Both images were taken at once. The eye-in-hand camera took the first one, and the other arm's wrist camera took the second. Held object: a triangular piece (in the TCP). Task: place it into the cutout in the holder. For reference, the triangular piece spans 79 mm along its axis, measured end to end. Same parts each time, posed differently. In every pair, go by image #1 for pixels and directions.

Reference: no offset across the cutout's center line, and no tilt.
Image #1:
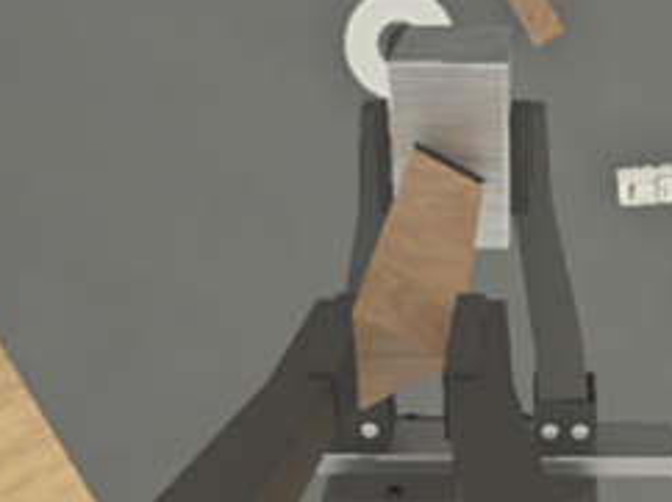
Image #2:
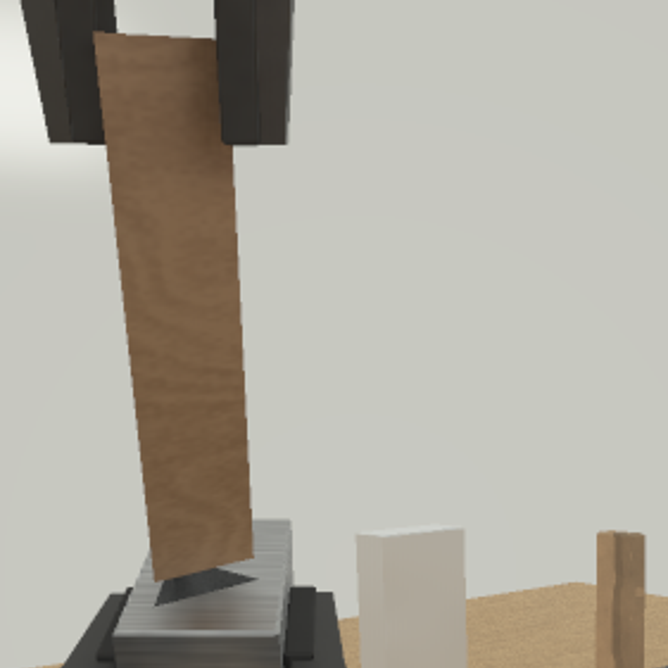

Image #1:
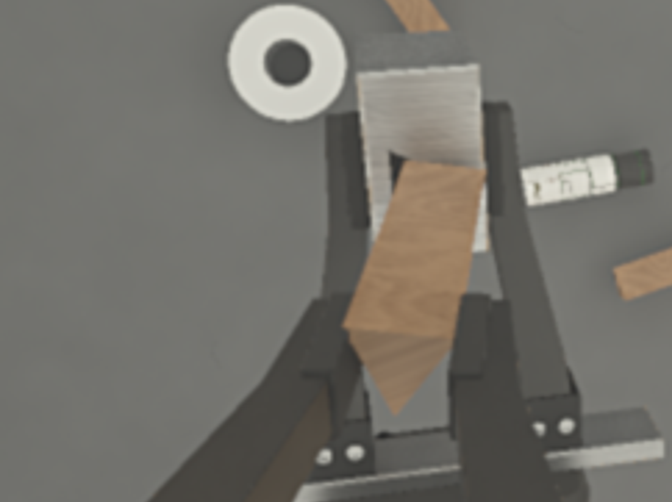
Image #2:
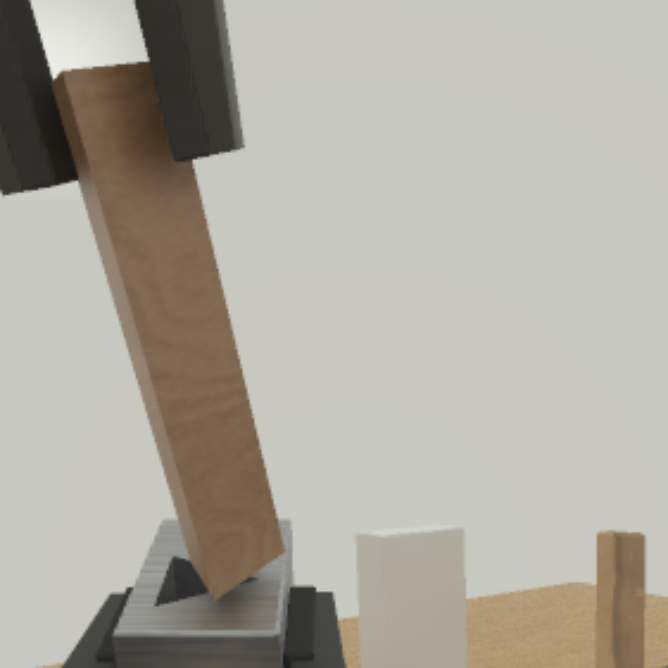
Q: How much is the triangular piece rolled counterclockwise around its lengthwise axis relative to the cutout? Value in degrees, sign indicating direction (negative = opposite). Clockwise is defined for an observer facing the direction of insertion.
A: 21
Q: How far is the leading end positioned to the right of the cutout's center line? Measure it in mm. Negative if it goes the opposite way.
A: 6.2
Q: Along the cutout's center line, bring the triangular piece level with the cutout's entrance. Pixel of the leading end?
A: (443, 184)
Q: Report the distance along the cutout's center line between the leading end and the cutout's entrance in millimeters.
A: 1.6 mm
